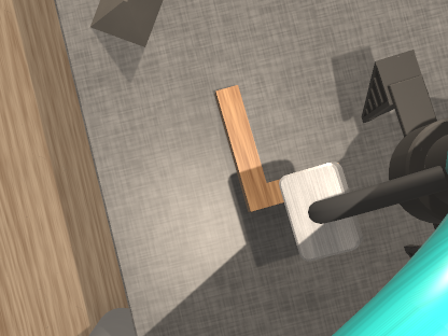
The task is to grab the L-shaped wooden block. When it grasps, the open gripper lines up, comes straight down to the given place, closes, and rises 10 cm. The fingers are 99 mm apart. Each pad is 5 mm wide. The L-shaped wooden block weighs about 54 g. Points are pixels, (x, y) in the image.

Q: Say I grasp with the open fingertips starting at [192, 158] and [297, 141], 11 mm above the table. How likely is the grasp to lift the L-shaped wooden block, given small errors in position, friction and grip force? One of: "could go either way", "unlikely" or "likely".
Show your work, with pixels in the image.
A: Way in: clear.
The fingers overlap it by 12 mm from their tips.
Width at the pads: 21 mm
Once gripped, the pads press on it about 5° from head-on.
Weight: about 54 g
Center of mass: [265, 162], 23 mm horizontally from the middle of where it's gripped
The pads can hold that.
Answer: likely
